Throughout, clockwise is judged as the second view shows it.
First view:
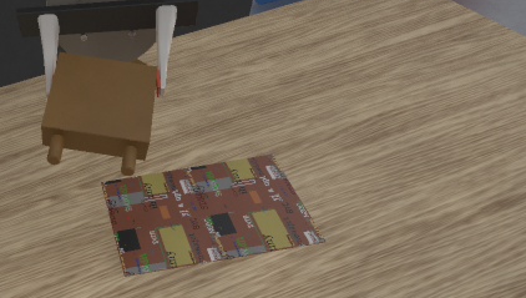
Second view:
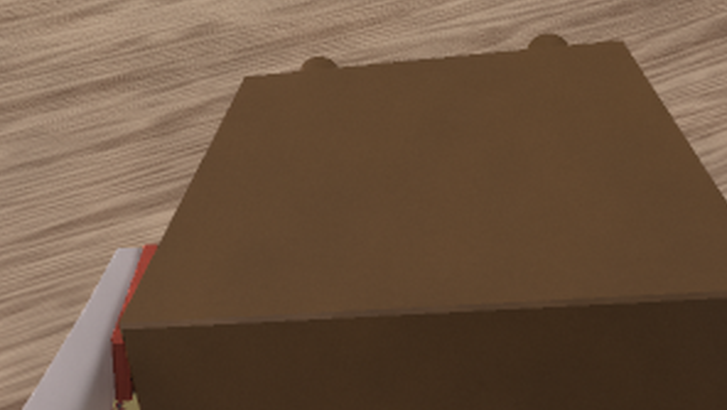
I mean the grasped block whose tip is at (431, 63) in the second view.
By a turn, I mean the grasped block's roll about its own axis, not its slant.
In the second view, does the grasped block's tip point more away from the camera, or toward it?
Away
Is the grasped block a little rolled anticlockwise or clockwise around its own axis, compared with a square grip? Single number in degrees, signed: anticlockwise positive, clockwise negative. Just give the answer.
+9
